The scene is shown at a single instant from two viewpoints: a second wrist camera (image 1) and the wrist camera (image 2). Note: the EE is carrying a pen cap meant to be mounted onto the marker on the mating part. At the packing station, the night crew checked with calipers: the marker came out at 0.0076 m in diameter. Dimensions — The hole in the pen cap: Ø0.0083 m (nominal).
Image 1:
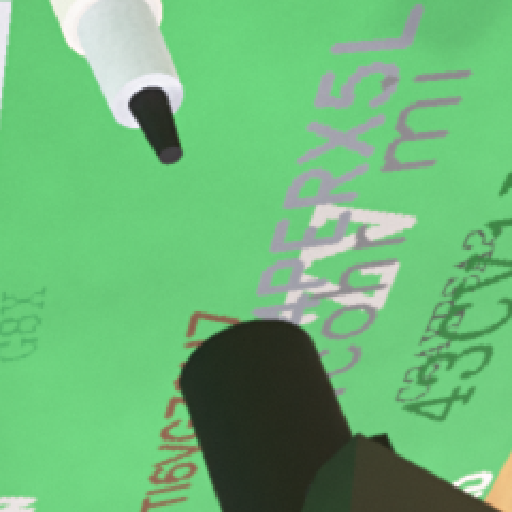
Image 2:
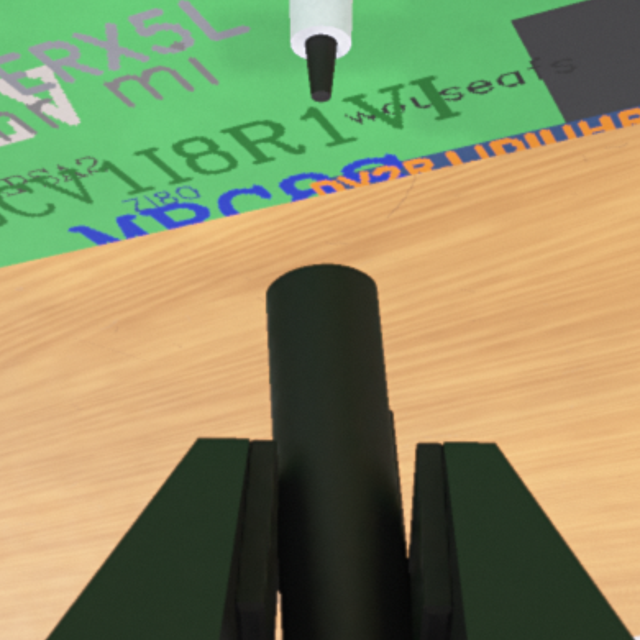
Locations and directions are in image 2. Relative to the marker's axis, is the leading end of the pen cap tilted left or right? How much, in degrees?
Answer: 4 deg left

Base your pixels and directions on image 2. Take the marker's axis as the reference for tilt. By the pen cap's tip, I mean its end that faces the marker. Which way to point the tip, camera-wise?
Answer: Toward the camera.

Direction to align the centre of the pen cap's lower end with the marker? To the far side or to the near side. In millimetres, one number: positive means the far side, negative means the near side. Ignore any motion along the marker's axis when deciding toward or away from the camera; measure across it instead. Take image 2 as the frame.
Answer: 1.6

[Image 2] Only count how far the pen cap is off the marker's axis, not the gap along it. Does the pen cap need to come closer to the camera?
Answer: No.
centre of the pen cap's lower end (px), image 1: (247, 366)
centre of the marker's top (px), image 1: (171, 155)
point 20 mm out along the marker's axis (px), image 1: (244, 327)
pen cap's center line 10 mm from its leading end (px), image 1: (282, 460)
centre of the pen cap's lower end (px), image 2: (321, 291)
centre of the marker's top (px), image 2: (321, 96)
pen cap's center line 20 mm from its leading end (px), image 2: (335, 474)
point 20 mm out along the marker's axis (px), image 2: (321, 259)
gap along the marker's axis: 24.4 mm
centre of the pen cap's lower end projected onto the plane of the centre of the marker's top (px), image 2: (321, 88)
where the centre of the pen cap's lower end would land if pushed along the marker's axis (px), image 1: (157, 151)
